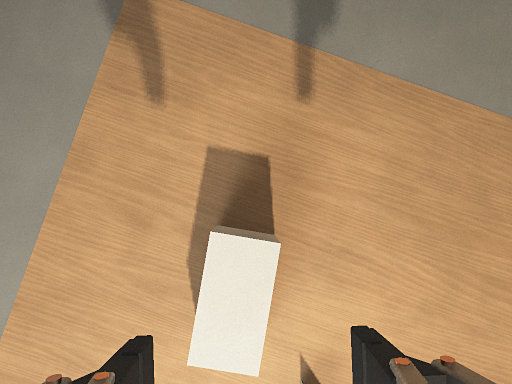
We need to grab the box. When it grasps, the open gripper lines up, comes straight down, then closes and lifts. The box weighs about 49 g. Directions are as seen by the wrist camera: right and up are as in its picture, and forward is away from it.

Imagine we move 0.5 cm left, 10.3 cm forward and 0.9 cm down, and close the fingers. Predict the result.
It's held firmly, and lifts cleanly.

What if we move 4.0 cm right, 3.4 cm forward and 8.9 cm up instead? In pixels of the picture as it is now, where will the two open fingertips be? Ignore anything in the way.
(249, 165) and (406, 160)

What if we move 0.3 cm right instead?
(161, 365) and (358, 356)
